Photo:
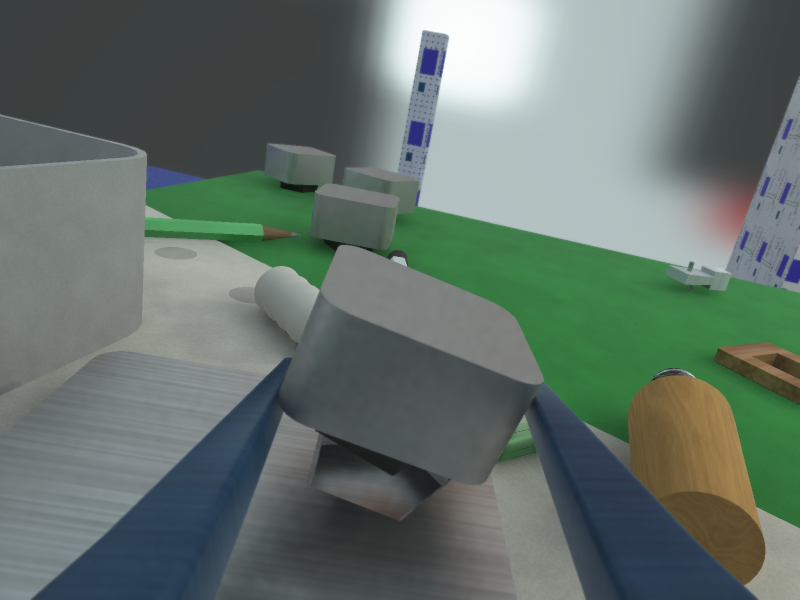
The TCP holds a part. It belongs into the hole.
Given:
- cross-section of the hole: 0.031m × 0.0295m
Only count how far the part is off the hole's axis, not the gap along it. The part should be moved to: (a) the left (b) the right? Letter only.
b
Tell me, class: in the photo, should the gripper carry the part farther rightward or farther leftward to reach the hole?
It should carry it farther rightward.
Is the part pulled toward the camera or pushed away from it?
pushed
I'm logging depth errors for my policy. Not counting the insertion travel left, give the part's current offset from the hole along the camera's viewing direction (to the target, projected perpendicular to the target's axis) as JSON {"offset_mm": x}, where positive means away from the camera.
{"offset_mm": 1}
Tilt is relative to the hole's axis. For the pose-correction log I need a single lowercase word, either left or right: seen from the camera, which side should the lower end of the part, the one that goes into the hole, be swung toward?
right
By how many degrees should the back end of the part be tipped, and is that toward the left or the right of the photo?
13.0°, toward the left.
